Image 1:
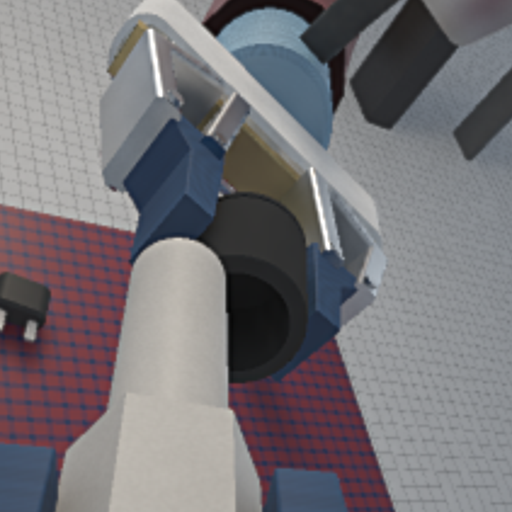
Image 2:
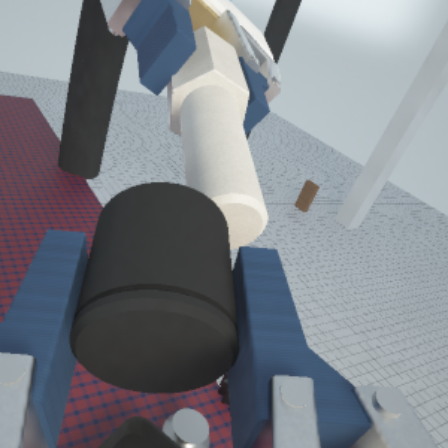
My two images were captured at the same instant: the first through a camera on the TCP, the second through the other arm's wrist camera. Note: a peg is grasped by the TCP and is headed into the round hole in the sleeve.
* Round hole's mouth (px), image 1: (232, 324)
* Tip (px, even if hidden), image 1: (178, 280)
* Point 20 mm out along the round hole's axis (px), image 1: (226, 375)
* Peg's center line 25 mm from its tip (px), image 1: (173, 345)
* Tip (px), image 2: (229, 227)
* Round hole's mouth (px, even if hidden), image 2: (162, 235)
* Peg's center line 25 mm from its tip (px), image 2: (218, 169)
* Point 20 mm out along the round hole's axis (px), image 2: (165, 189)
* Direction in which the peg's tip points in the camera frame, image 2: [0.02, 0.75, -0.66]
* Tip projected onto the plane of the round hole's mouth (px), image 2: (230, 236)
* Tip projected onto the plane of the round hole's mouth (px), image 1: (180, 272)
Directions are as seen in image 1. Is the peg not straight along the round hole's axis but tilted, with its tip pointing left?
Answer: Yes
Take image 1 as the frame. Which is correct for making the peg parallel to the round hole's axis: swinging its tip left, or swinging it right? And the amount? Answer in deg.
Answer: 5.1 degrees right
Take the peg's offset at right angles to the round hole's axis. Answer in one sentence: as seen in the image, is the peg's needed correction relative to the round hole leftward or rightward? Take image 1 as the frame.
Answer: Its needed correction is rightward.
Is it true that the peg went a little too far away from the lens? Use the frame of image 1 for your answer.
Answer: No
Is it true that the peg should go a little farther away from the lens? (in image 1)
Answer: Yes
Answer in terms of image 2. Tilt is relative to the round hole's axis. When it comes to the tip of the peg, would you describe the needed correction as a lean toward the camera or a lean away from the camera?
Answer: Toward
